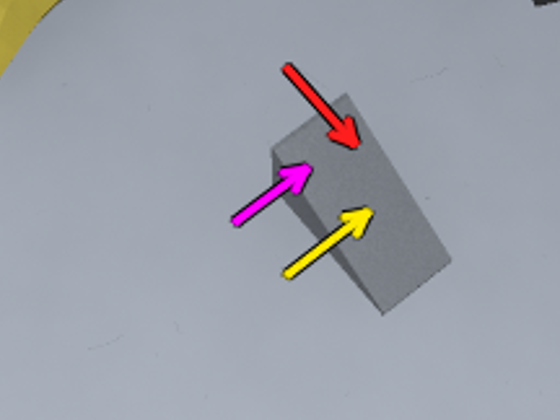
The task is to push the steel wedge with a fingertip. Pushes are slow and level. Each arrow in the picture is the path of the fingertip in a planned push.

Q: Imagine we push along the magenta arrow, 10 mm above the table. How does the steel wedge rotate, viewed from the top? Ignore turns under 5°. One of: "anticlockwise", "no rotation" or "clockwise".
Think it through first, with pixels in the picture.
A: The push goes from (236, 221) to (306, 169).
In the picture, it goes mostly right.
The center of mass is at (347, 194).
The push's line passes above the center of mass.
Pushing right, above the center of mass, turns it clockwise.
Answer: clockwise
